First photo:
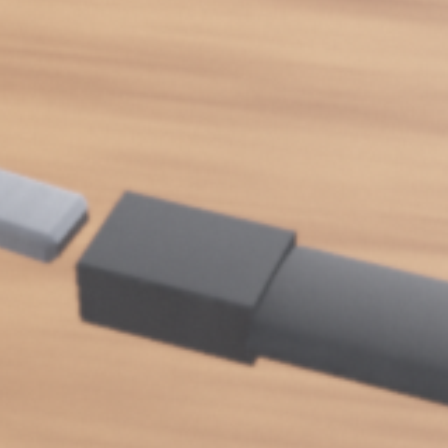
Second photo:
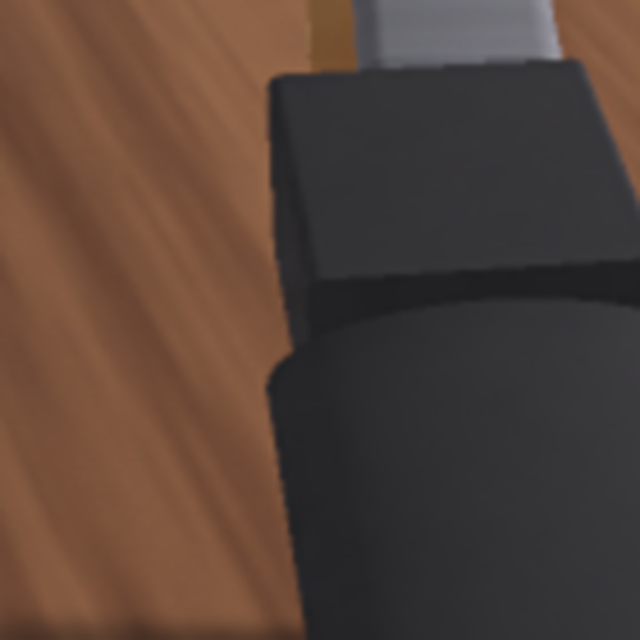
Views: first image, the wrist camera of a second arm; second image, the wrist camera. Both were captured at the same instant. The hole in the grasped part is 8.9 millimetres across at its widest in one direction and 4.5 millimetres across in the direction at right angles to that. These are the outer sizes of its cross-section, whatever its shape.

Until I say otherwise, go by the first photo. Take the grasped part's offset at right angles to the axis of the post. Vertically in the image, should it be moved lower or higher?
Higher
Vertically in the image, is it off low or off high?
Low
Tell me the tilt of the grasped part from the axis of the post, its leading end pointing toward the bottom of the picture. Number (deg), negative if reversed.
4
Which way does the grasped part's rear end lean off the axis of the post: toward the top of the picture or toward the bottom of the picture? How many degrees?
Up, 4°
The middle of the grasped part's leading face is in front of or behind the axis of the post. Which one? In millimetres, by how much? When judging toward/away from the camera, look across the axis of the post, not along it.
In front, 1.0 mm
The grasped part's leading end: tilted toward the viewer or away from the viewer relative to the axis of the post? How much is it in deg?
Toward, 2°
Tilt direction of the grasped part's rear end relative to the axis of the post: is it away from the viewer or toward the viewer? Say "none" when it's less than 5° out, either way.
none
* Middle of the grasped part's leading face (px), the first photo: (101, 254)
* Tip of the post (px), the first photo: (73, 232)
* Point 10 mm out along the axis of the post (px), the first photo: (162, 261)
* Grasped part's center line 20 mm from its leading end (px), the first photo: (291, 302)
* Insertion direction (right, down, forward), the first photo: [-0.91, -0.28, 0.31]
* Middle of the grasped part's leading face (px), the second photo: (427, 158)
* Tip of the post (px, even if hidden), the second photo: (463, 110)
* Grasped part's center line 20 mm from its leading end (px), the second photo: (495, 395)
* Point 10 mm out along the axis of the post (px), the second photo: (477, 219)
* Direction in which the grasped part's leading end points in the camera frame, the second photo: [-0.16, -0.50, 0.85]
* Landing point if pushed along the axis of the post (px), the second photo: (423, 114)
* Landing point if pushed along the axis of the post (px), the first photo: (65, 243)
